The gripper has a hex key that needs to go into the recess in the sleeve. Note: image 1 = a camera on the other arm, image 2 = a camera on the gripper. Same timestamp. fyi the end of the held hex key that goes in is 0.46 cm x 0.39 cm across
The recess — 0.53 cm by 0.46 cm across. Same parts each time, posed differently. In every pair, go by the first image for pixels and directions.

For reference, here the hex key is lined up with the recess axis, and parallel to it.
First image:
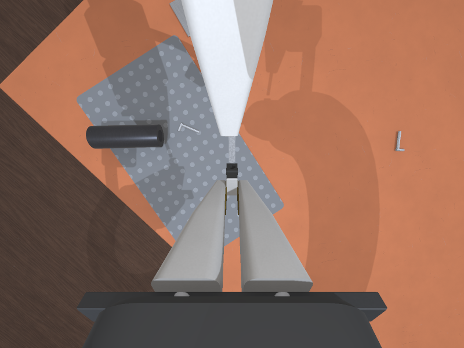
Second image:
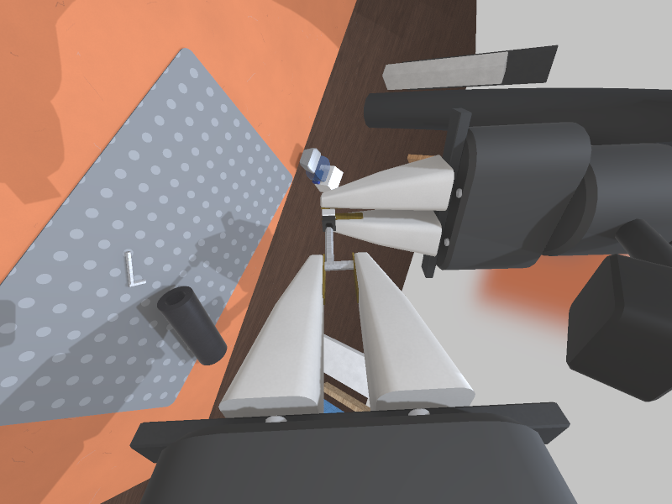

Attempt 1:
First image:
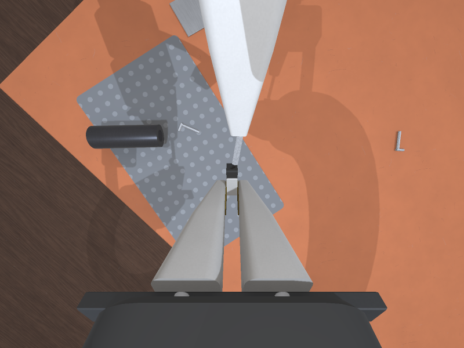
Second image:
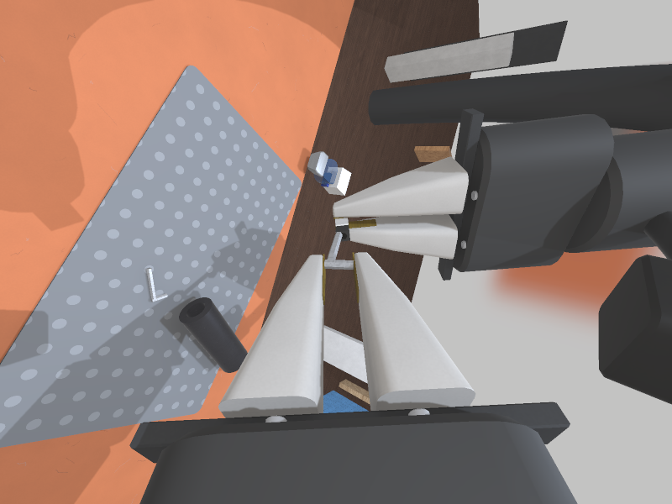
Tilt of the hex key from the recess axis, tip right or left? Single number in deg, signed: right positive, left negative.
-9
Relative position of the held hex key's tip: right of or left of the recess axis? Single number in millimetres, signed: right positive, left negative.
1.9
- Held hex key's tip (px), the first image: (234, 164)
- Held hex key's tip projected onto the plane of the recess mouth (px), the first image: (234, 164)
